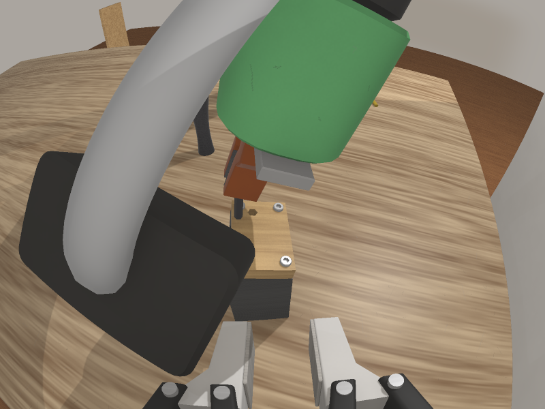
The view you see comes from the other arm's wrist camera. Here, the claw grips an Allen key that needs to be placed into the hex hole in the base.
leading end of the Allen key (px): (238, 217)
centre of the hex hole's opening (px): (252, 212)
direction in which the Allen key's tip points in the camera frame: [-0.09, 0.77, 0.63]
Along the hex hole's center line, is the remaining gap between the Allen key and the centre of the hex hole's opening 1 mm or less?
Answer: yes
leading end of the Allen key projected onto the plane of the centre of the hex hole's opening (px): (238, 217)
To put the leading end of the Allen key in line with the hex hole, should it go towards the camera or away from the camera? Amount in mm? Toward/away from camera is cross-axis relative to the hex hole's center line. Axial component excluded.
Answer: away, 6 mm
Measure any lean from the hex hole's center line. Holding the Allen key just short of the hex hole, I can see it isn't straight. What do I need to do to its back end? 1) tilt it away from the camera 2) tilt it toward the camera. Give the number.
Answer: 2
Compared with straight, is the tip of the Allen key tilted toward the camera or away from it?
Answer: The tip is tilted 6° toward the camera.
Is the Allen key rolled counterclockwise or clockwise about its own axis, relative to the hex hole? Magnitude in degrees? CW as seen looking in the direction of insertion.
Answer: Can't tell exactly from this view: somewhere between 19° clockwise and 19° counterclockwise. I'd look again from closer, or from another side.
